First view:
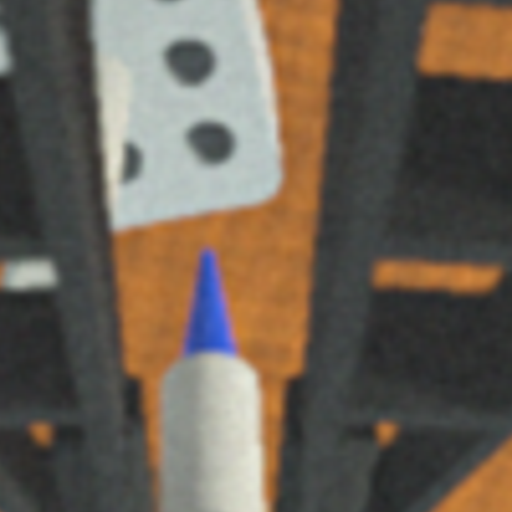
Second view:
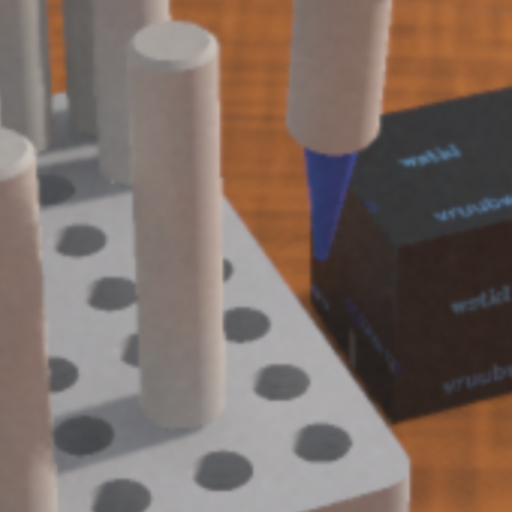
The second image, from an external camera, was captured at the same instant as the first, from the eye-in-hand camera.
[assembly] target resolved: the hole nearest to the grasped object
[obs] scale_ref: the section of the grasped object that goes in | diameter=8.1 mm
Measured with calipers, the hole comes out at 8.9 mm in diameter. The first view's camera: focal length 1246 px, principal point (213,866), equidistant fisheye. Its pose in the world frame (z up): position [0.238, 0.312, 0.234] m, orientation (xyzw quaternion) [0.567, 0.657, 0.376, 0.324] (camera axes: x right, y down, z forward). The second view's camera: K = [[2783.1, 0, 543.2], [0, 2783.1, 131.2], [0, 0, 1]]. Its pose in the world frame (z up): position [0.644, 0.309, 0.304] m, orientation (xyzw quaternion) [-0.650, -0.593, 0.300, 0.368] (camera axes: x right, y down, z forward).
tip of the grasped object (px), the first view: (206,252)
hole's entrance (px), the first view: (209,144)
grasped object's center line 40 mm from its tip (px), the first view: (211,470)
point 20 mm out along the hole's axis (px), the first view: (209,200)
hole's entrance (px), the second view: (320,442)
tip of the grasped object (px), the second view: (321,255)
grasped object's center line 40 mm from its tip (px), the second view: (339,42)
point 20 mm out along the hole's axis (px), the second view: (321,333)
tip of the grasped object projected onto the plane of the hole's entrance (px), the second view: (320,447)
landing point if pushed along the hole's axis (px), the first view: (207,148)

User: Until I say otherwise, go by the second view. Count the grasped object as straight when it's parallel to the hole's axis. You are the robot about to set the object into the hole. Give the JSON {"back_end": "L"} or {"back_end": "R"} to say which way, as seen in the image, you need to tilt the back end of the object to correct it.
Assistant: {"back_end": "L"}

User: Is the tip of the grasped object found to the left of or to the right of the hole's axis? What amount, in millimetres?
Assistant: 0 mm

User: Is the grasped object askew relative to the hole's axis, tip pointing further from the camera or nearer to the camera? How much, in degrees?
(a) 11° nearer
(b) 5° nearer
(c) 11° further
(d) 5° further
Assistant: c

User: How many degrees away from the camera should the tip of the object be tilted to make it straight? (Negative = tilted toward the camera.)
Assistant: -11°
